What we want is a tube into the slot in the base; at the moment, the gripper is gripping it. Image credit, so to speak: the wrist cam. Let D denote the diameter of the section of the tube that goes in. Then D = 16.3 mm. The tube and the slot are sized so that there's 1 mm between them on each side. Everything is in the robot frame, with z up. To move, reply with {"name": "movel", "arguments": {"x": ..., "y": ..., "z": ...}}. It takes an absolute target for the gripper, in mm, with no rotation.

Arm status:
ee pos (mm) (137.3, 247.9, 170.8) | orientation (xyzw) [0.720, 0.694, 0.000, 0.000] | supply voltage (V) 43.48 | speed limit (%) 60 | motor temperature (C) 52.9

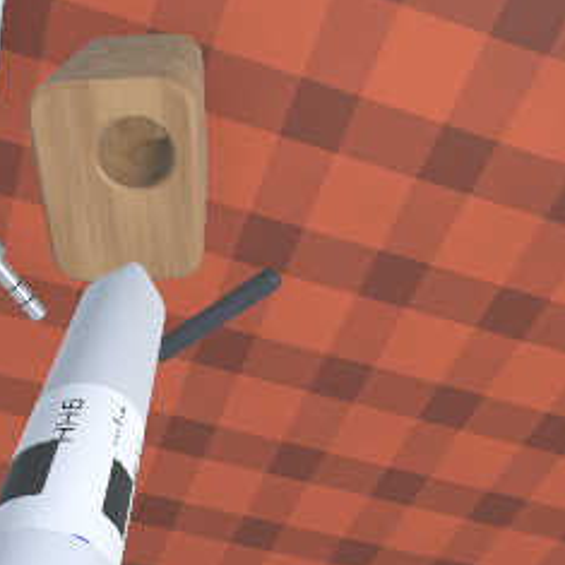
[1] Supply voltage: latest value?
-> 43.48 V
